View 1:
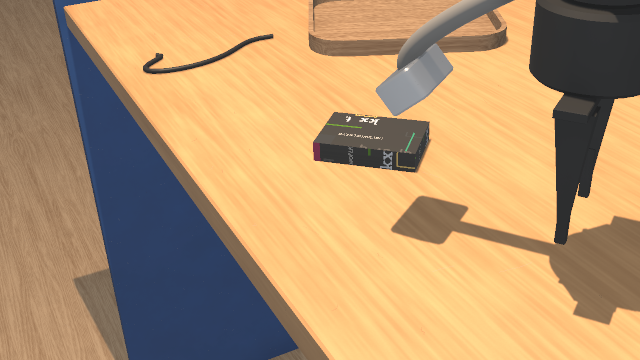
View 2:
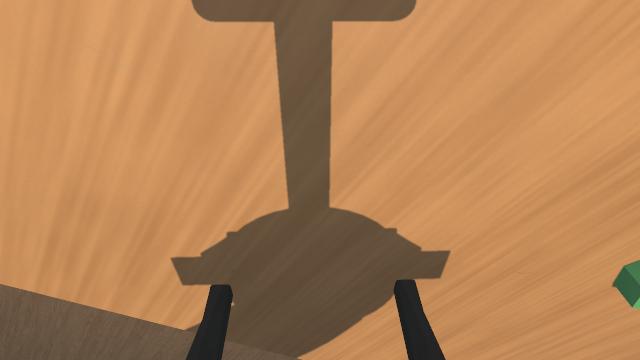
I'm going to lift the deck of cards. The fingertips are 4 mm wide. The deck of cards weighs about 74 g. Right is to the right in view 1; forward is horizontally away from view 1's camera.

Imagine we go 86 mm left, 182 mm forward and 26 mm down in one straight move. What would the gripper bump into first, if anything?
The deck of cards
